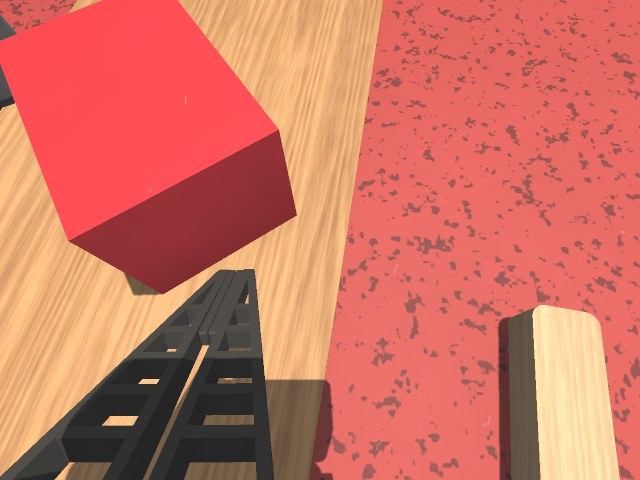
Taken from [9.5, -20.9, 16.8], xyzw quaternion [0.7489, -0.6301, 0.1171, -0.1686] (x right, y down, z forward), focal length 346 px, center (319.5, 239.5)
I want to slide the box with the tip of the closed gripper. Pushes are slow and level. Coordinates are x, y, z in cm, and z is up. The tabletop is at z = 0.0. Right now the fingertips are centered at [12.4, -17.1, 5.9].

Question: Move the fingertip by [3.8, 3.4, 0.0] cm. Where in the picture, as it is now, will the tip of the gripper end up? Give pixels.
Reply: [180, 168]

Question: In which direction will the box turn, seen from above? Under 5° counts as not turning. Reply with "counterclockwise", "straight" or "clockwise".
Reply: straight

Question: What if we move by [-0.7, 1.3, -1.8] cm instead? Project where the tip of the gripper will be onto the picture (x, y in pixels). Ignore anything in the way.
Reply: [212, 303]

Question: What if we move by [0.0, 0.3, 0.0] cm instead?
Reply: [228, 273]
